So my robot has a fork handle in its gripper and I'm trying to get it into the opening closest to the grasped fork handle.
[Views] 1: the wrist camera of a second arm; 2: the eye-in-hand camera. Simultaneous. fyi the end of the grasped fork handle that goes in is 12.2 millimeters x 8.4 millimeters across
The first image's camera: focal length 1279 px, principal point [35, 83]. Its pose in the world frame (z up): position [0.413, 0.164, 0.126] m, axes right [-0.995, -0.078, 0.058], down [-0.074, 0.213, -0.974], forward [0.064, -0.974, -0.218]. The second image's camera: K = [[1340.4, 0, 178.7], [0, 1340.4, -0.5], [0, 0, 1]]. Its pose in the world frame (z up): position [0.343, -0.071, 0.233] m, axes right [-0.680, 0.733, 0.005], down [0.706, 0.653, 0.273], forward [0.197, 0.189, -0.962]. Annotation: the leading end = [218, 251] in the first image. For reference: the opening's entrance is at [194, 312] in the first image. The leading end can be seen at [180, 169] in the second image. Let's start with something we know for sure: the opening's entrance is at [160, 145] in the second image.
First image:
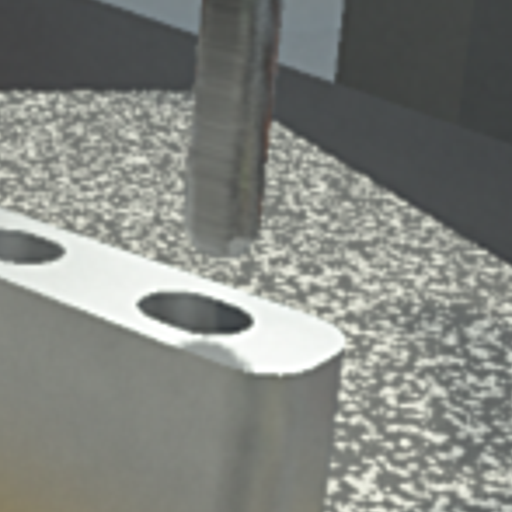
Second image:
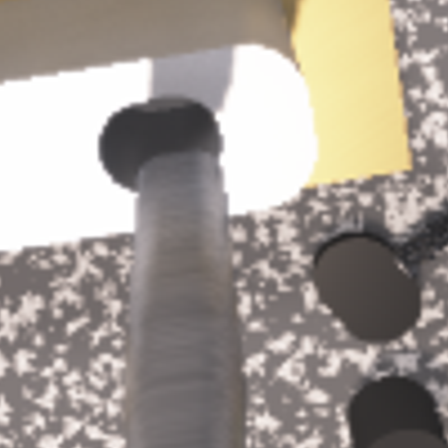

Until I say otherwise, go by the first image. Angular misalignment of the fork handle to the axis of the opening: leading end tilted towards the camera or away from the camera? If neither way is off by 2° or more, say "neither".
neither
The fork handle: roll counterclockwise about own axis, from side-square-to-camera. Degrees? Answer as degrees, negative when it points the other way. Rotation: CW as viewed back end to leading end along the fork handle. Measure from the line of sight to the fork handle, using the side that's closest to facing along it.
-32
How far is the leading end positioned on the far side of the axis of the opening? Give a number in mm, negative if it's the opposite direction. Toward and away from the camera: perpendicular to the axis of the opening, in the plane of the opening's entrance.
-1.4
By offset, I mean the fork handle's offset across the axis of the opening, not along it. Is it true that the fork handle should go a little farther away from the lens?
Yes
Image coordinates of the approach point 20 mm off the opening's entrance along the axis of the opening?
[206, 187]
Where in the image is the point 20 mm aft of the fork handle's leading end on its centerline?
[230, 122]
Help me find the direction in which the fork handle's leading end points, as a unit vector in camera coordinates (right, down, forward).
[-0.06, 0.97, 0.22]
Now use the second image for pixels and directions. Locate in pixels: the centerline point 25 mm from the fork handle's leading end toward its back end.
[182, 252]
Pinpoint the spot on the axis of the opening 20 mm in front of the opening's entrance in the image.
[159, 203]
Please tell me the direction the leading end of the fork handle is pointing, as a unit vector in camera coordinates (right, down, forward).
[-0.01, -0.27, 0.96]
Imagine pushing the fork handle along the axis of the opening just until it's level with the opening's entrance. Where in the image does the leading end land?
[180, 140]
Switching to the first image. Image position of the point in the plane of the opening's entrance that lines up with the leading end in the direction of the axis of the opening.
[212, 318]
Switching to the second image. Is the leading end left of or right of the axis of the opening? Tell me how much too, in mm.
2.9 mm right
